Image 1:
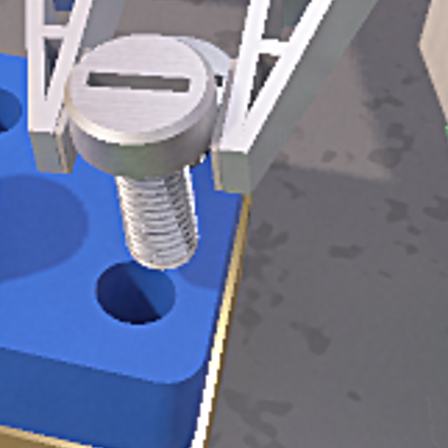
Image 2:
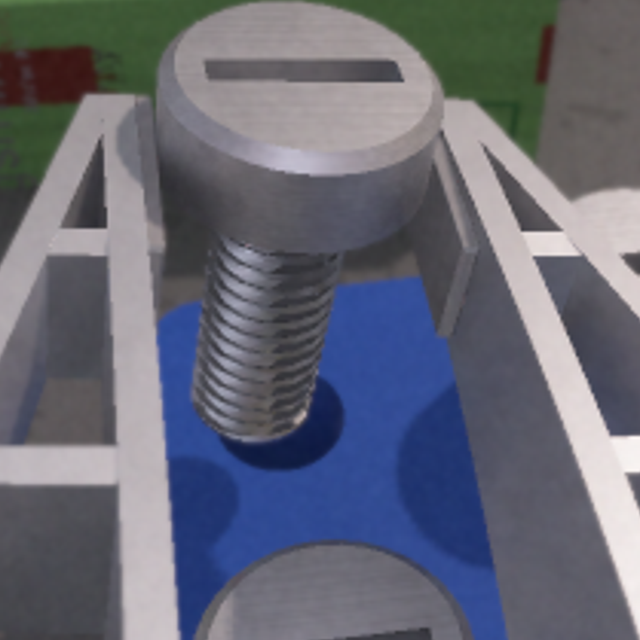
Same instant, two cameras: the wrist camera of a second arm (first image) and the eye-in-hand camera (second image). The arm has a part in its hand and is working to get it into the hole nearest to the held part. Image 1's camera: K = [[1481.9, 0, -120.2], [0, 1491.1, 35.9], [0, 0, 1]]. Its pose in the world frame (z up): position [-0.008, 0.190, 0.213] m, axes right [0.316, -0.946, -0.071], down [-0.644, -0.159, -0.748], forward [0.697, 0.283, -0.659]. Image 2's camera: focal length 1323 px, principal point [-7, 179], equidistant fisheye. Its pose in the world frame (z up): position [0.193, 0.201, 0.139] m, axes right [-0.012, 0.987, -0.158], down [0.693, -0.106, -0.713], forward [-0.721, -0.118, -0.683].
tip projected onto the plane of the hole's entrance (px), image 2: [250, 451]
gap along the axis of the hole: 8 mm

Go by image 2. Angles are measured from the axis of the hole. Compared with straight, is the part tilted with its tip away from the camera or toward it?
It's tilted with its tip toward the camera.

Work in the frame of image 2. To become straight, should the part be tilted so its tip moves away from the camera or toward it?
It should be tilted so its tip moves away from the camera.

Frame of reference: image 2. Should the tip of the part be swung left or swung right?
It should be swung right.

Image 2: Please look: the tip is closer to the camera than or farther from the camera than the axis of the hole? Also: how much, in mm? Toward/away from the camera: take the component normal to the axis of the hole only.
closer, 4 mm

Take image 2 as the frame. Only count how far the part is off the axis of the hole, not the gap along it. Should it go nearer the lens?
No
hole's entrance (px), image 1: [135, 292]
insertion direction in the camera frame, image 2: [0.16, 0.71, 0.68]
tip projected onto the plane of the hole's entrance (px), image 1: [160, 278]
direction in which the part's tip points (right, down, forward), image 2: [0.02, 0.77, 0.64]
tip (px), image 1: [162, 243]
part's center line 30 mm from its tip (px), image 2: [300, 99]
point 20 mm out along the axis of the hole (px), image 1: [141, 196]
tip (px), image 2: [250, 399]
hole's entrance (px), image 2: [279, 416]

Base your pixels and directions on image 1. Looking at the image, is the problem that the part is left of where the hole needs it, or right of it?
It's right of it.

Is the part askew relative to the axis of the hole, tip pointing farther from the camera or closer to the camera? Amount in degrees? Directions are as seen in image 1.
farther, 3.1 deg
